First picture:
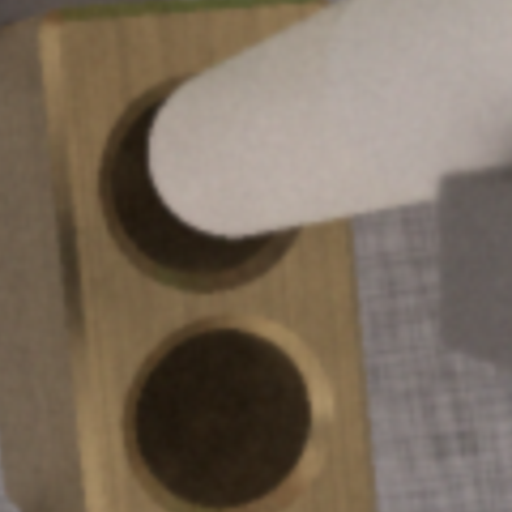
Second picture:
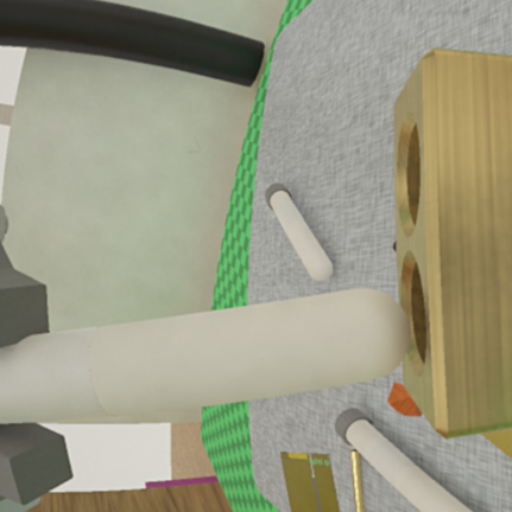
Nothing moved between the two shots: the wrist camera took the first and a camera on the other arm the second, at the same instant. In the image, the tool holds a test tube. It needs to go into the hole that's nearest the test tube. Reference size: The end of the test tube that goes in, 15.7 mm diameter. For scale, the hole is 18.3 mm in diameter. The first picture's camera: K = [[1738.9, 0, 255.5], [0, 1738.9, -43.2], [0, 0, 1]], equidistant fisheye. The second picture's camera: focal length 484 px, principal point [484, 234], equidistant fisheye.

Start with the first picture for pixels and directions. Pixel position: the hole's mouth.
[206, 182]
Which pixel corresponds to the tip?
[209, 160]
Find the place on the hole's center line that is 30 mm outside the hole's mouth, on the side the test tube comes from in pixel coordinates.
[311, 192]
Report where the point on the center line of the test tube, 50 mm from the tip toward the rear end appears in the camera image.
[409, 89]
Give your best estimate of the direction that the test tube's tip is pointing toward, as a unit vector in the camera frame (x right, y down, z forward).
[-0.30, 0.21, 0.93]
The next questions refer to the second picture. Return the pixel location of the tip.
[408, 326]
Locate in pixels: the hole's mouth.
[411, 313]
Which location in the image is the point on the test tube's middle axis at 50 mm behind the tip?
[132, 368]
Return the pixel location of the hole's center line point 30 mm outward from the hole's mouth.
[235, 322]
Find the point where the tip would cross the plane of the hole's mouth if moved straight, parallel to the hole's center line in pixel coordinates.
[412, 325]
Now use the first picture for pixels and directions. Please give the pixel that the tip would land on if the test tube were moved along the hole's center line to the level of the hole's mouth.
[207, 160]
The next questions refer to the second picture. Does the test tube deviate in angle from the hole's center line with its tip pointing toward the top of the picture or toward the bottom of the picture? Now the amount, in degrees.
up, 6.3 degrees
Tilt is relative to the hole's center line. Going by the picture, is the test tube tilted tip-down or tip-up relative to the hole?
tip-up
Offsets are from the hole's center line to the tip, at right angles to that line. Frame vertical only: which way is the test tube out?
Toward the bottom
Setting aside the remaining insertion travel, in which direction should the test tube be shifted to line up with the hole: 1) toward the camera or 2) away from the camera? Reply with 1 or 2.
1
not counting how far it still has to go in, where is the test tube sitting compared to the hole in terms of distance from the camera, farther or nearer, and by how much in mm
farther, 0.7 mm
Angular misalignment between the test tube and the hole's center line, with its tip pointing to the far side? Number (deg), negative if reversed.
-1.4
